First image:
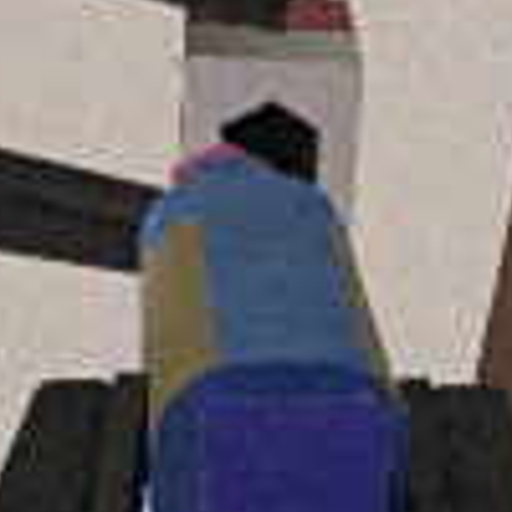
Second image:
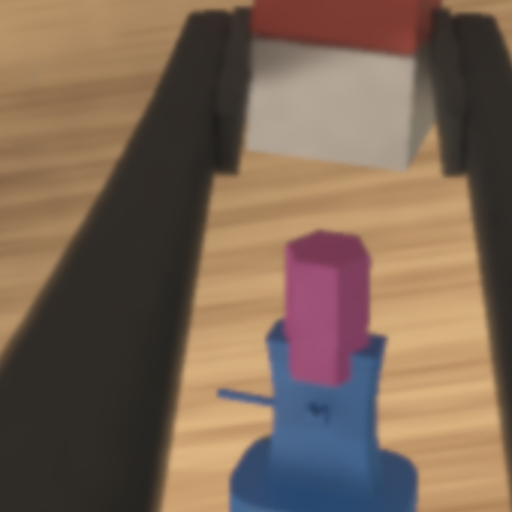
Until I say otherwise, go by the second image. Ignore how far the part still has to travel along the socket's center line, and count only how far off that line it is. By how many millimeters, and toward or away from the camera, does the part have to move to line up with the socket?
3.9 mm away from the camera.
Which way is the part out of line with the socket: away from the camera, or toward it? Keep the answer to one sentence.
It is out of line toward the camera.
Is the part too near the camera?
Yes
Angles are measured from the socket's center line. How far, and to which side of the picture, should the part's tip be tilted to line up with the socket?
2° to the right
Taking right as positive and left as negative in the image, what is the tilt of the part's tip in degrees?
-2°
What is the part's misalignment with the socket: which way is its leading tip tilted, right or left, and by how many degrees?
Left, 2 degrees
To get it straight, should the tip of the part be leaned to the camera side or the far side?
Lean it 2° to the far side.
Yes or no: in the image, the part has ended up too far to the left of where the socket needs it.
Yes
